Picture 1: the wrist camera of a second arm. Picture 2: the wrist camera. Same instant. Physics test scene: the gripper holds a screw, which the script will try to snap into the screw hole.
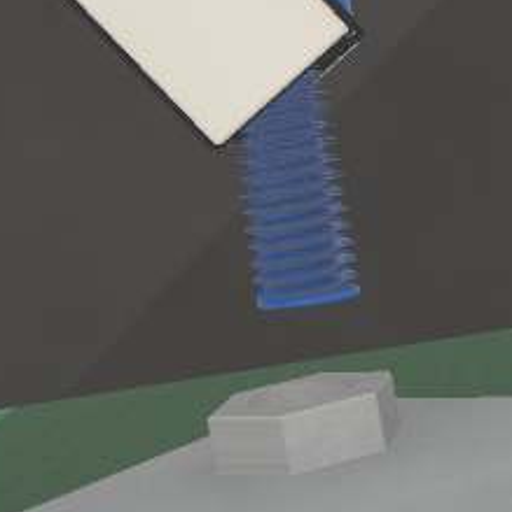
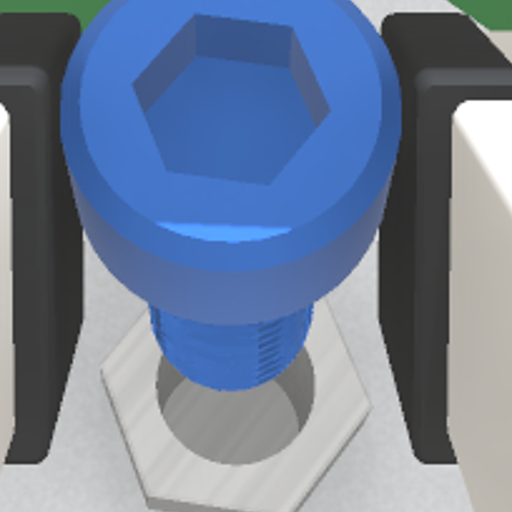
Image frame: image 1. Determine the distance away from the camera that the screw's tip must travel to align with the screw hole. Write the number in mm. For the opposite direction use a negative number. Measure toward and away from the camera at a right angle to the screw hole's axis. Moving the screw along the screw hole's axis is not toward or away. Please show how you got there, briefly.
Image 1: tip at [309, 300], screw hole at [301, 393]
Image 2: tip at [230, 315], screw hole at [235, 383]
Let g be the gap along the axis, d the offset away from image 1's camera, and s the offset to the right in image 1
s ≈ 3.8 mm
In image 1 it looks 13.7 mm out along the axis: 0.98 g + 0.19 d = 13.7
In image 2 it looks -1.4 mm across the axis (right is positive): -0.97 d - 0.23 s = -1.4
Solving: g = 13.9 mm, d = 0.5 mm
Answer: -0.5
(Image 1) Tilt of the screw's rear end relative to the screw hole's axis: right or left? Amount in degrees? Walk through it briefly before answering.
Tip at [309, 300]
20 mm back along its center line: [289, 169]
If it were straight, that would be at [284, 170]
The difference has a component of 5.3 px right
At about 6.86 px/mm, that's 5.3 / 6.86 = 0.8 mm
Its rear end leans asin(0.8 / 20) = 2° that way, so its tip points left
Answer: right, 2°
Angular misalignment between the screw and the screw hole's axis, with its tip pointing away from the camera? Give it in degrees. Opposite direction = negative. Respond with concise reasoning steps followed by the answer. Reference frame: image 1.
If it were straight, the screw would be seen about 82° from end-on
It's seen about 83° from end-on
Its rear end leans 83 - 82 = 1° farther from the camera, so its tip points closer to the camera
Answer: -1
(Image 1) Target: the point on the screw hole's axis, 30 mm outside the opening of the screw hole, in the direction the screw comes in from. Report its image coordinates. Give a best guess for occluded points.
[263, 200]
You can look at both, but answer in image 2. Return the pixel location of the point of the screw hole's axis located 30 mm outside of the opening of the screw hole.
[245, 310]
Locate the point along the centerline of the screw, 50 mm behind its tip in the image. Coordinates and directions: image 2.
[230, 115]
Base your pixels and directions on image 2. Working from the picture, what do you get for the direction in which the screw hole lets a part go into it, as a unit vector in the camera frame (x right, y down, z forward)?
[-0.03, 0.43, 0.90]
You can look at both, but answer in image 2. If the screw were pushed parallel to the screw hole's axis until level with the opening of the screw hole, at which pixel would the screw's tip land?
[227, 348]
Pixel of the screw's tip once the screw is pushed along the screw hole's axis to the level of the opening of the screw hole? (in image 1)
[326, 387]
